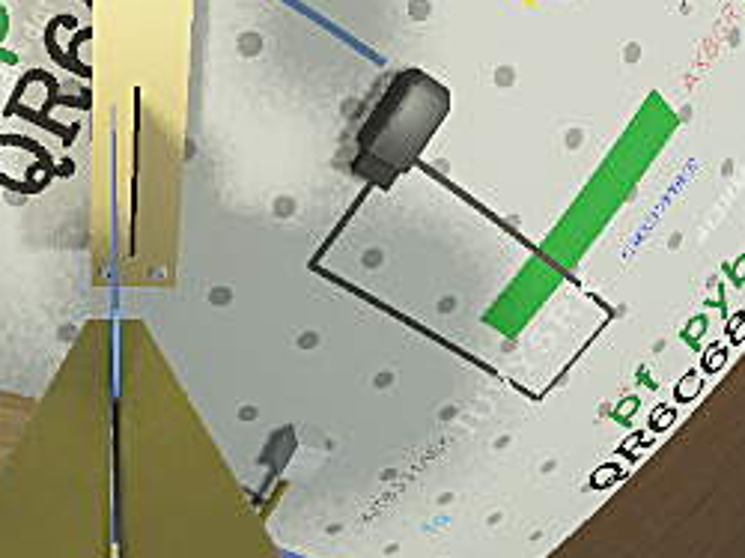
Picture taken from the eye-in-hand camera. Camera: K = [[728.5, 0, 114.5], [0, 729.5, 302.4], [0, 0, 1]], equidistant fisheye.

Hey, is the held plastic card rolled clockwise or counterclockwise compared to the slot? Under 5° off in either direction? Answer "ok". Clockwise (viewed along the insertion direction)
ok

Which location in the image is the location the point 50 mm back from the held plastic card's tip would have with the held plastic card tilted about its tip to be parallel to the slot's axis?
(113, 303)

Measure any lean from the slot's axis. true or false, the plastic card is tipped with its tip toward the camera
true

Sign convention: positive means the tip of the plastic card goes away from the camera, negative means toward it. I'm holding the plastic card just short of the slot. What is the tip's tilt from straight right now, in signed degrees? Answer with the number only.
-3.5

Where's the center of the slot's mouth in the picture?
(134, 174)

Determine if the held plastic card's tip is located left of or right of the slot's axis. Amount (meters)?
Left, 0.0063 m

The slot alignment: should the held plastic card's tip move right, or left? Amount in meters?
Right, 0.0063 m

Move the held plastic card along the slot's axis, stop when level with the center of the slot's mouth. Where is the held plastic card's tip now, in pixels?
(113, 163)

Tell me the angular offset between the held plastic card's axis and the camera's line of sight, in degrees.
27.0°

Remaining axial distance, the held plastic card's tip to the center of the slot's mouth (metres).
0.0294 m

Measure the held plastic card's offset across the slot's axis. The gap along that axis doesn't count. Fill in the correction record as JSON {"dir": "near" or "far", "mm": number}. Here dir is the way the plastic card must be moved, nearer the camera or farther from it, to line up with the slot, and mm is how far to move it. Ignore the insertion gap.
{"dir": "far", "mm": 3.9}

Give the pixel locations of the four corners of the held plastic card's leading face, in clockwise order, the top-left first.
(111, 110), (114, 110), (114, 285), (111, 285)
